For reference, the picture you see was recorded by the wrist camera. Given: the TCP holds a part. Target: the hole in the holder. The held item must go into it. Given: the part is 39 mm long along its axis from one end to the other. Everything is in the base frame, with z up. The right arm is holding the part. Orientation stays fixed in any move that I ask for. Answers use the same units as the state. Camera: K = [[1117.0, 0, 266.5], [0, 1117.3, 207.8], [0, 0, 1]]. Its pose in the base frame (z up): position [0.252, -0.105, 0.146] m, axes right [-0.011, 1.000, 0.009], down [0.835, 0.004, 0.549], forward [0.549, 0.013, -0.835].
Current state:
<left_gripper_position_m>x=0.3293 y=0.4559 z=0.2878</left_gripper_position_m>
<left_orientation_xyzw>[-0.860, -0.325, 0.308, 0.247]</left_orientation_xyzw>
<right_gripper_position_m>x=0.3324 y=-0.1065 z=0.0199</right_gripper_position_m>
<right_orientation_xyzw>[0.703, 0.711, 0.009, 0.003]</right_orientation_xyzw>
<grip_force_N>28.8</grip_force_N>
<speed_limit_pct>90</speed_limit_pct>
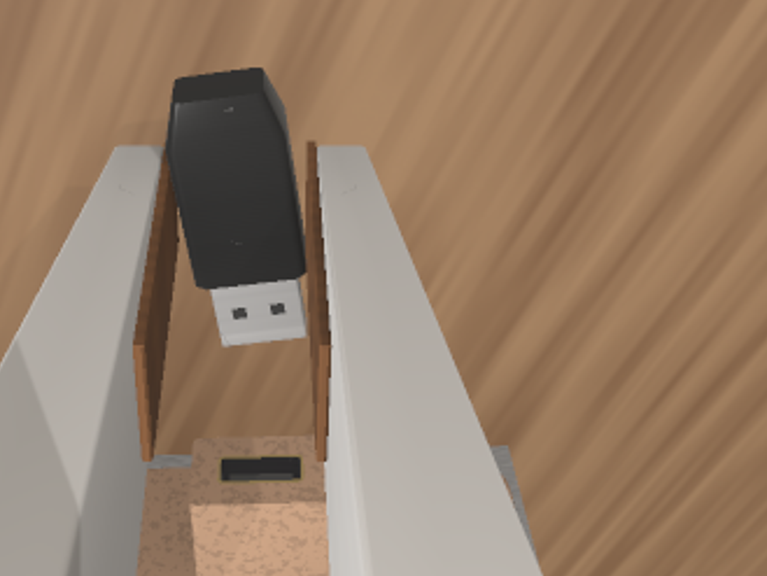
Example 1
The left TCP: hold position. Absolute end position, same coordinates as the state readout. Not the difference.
x=0.3293 y=0.4559 z=0.2878

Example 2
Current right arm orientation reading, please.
[0.703, 0.711, 0.009, 0.003]
